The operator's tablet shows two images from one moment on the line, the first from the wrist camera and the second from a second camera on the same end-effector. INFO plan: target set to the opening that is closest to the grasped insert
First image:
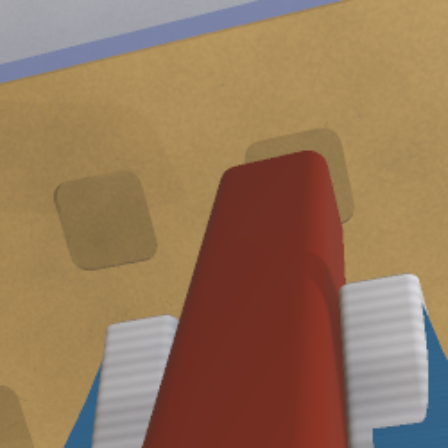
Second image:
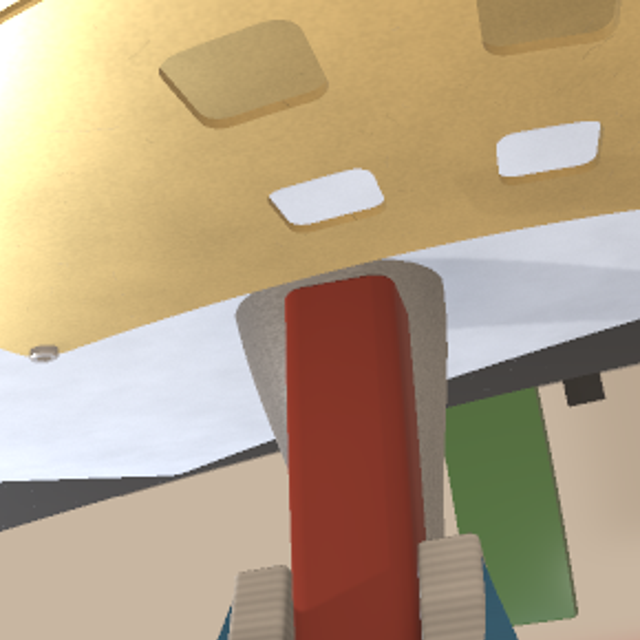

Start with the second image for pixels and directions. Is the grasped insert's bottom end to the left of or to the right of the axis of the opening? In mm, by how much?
0.2 mm right
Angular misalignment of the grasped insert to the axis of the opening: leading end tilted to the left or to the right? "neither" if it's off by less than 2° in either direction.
Right
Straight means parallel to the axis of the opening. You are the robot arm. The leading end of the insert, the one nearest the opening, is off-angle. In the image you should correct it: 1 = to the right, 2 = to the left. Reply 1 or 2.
2
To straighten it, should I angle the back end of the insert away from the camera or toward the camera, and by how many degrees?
Away from the camera, 9 degrees
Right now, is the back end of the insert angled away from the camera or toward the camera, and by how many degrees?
Toward the camera, 9 degrees
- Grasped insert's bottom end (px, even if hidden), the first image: [282, 207]
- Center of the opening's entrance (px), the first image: [299, 183]
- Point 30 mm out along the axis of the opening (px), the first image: [269, 228]
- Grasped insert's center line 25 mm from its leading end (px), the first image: [274, 284]
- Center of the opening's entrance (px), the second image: [329, 203]
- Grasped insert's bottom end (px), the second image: [348, 305]
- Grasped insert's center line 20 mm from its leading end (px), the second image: [355, 432]
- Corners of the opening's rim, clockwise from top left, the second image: [261, 194], [368, 164], [390, 212], [295, 236]
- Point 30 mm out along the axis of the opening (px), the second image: [361, 383]
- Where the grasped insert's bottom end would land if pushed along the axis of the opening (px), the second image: [330, 202]
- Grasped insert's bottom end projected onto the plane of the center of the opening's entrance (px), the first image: [298, 183]
